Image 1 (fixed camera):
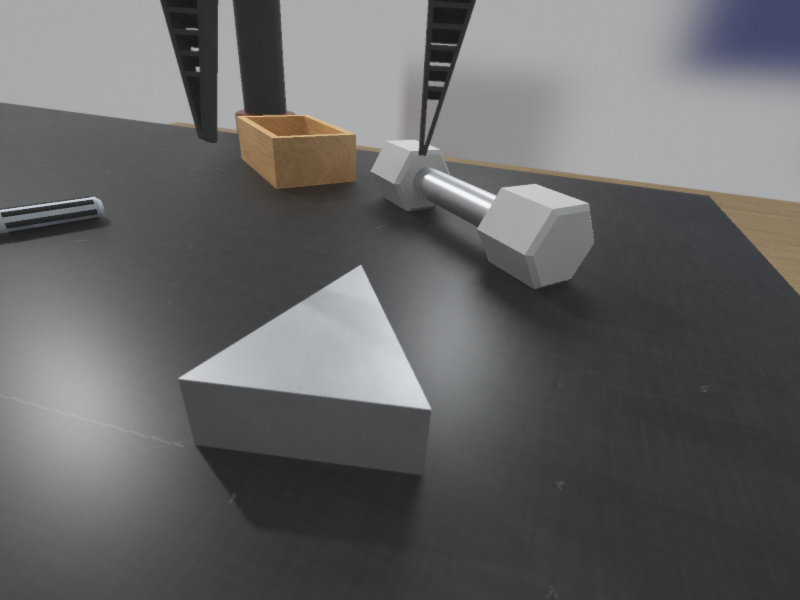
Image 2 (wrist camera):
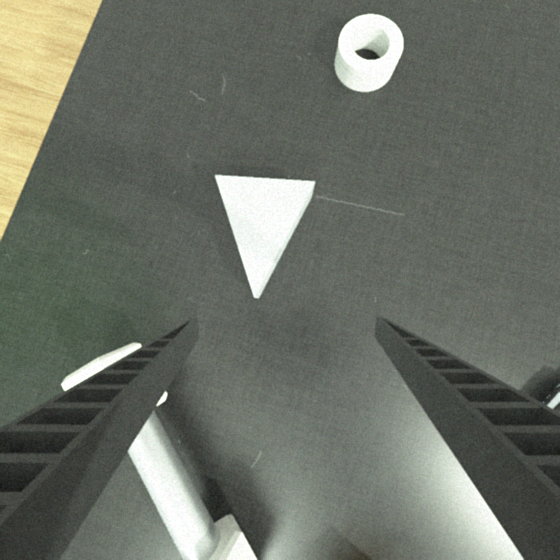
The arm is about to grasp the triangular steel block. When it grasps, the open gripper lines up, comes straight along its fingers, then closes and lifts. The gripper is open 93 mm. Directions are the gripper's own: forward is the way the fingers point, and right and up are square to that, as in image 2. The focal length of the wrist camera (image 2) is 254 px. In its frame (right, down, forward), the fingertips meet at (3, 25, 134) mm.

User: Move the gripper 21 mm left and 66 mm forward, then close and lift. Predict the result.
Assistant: It slips out of the fingers as they lift.

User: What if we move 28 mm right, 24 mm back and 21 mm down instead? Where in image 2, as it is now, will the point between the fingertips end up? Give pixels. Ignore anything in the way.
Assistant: (348, 391)

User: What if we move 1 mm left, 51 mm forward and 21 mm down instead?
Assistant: (284, 323)

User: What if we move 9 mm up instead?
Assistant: (286, 311)

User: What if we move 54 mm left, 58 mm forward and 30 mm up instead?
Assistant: (209, 255)

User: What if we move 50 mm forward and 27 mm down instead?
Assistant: (286, 331)

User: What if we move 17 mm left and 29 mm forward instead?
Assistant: (259, 308)

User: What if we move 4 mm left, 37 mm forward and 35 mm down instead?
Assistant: (281, 350)

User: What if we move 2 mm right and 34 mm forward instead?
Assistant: (288, 305)
